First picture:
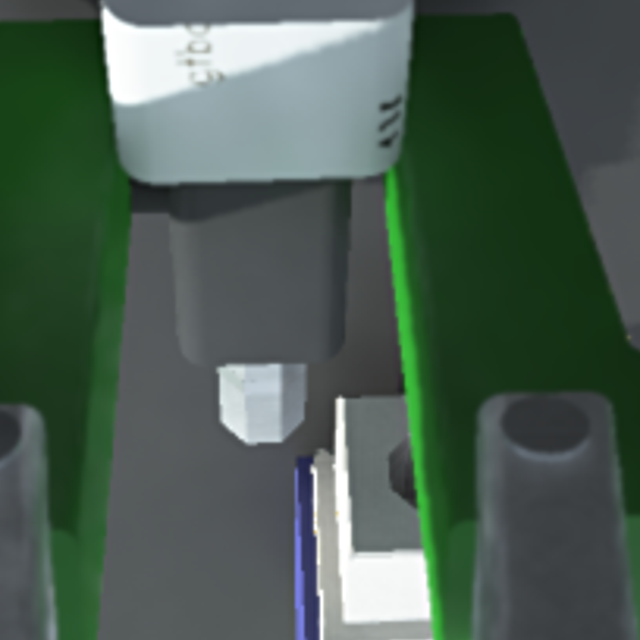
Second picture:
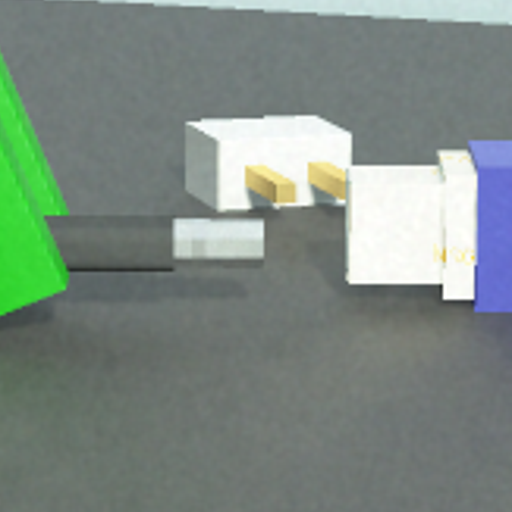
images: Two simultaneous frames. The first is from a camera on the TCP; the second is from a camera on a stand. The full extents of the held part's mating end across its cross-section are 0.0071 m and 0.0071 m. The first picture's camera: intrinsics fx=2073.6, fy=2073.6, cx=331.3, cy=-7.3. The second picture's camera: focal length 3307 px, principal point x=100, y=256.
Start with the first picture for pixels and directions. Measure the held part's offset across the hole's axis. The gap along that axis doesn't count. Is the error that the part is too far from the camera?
No

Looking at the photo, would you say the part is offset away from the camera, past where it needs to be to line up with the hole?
No

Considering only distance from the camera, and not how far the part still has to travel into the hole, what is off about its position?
It is too close to the camera

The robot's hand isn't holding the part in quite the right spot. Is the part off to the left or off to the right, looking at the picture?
It's off to the left.

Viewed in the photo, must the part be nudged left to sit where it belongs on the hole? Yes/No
No

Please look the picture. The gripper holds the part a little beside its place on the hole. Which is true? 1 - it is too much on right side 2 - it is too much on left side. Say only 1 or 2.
2
